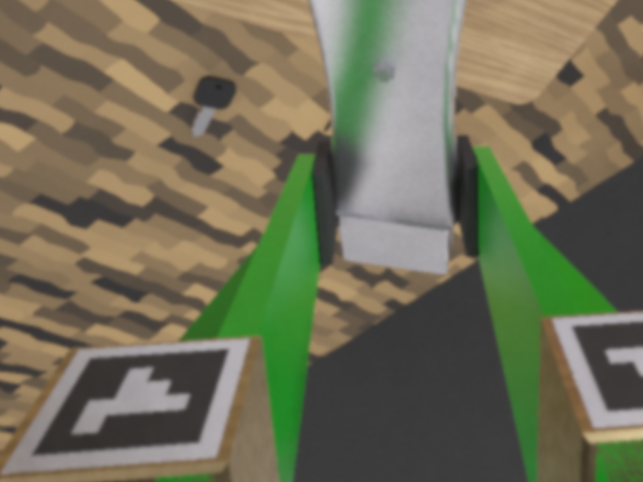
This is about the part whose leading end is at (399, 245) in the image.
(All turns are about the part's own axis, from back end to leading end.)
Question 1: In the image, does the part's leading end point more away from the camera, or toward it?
Away

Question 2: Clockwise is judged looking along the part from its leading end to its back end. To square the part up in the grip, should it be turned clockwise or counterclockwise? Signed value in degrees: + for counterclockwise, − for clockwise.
-13

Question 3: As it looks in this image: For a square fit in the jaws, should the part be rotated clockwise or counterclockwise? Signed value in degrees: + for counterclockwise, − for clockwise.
13
